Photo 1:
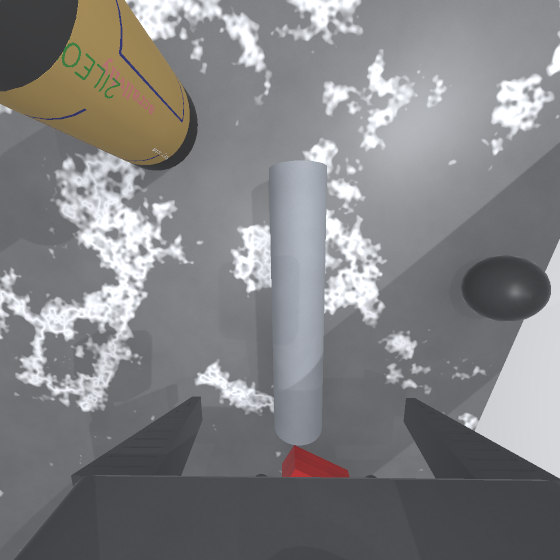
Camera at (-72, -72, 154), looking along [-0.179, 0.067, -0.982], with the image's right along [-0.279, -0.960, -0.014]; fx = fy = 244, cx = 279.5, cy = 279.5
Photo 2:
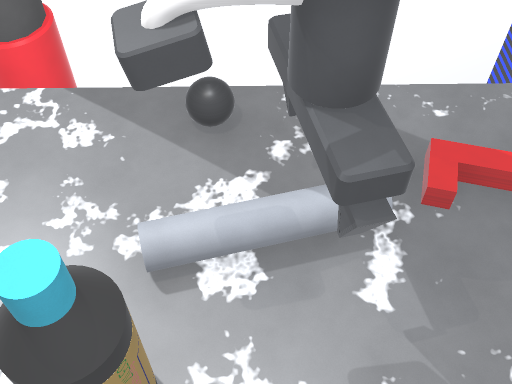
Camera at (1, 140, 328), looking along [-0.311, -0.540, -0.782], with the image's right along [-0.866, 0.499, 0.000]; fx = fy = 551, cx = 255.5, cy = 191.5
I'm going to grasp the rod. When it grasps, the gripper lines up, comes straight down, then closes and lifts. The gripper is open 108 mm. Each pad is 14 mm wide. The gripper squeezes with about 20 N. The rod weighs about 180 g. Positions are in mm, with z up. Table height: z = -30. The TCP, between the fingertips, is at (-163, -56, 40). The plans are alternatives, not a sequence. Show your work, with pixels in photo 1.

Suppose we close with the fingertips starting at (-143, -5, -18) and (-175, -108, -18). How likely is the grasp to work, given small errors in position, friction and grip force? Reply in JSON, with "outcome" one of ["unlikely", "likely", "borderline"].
Open fingertips: (225, 348) and (367, 351)
Their height above the table: 12 mm
Way in: clear.
The fingers overlap it by 25 mm from their tips.
Width at the pads: 36 mm
Once gripped, the pads press on it head-on.
Weight: about 180 g
Center of mass: (297, 310), 34 mm horizontally from the middle of where it's gripped
The pads can hold that.
Answer: {"outcome": "likely"}

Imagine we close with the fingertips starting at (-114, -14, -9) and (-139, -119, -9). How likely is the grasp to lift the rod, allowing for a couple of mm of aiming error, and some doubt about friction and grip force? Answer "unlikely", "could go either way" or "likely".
Open fingertips: (220, 315) and (375, 307)
Their height above the table: 21 mm
Way in: clear.
The fingers overlap it by 16 mm from their tips.
Width at the pads: 36 mm
Once gripped, the pads press on it about 5° from head-on.
Weight: about 180 g
Center of mass: (297, 310), 0 mm horizontally from the middle of where it's gripped
The pads can hold that.
Answer: likely

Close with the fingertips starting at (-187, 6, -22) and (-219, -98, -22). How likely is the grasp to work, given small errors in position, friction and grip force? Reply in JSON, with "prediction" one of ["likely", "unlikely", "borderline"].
Open fingertips: (231, 398) and (364, 401)
Their height above the table: 8 mm
Way in: clear.
The fingers overlap it by 29 mm from their tips.
Width at the pads: 36 mm
Once gripped, the pads press on it head-on.
Weight: about 180 g
Center of mass: (297, 310), 79 mm horizontally from the middle of where it's gripped
The pads can hold that.
Answer: {"prediction": "likely"}
